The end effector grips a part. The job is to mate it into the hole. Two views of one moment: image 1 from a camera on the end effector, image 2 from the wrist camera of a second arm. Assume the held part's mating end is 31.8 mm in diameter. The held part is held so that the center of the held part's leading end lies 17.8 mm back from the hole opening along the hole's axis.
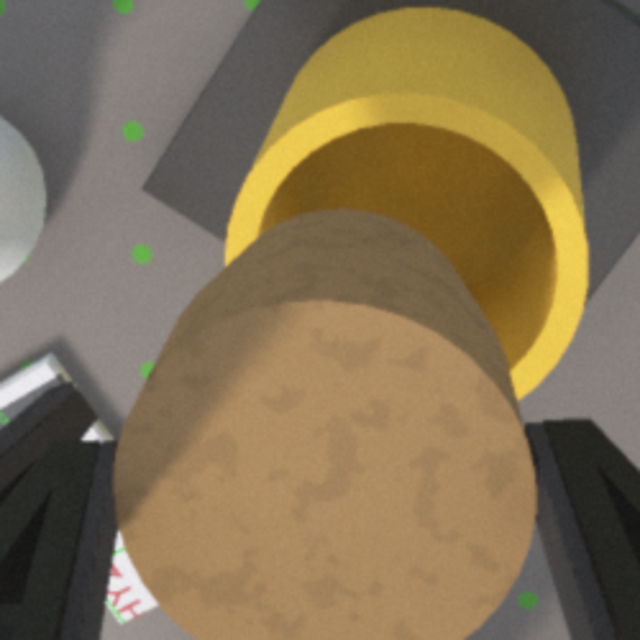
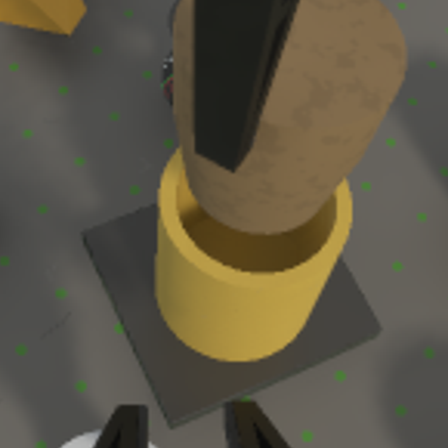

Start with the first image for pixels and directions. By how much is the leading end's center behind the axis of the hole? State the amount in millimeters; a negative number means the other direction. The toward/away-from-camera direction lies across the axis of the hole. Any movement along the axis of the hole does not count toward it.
+1

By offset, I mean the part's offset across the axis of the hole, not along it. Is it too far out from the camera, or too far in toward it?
Too far out from the camera, 1 mm.

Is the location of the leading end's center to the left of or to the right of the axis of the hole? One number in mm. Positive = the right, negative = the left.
-5

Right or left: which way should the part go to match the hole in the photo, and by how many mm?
Right, 5 mm

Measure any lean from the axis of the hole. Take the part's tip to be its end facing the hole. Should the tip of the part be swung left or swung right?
It should be swung right.

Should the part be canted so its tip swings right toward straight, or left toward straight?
Right

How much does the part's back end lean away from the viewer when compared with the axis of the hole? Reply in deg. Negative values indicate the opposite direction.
-0.7
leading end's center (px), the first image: (342, 333)
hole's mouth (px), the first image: (404, 269)
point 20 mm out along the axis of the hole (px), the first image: (391, 340)
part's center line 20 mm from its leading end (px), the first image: (332, 419)
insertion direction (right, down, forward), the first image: [0.14, -0.32, 0.94]
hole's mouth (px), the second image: (257, 199)
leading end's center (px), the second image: (257, 170)
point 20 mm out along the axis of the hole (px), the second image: (271, 143)
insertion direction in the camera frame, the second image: [-0.02, 0.37, 0.93]
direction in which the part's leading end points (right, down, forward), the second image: [-0.04, 0.41, 0.91]
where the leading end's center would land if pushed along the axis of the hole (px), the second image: (246, 218)
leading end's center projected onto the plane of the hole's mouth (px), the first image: (357, 271)

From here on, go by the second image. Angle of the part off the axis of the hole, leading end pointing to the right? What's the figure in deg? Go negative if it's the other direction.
-0.7

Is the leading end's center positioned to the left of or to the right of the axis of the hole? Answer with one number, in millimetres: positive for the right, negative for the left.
-1

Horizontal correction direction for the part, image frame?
right
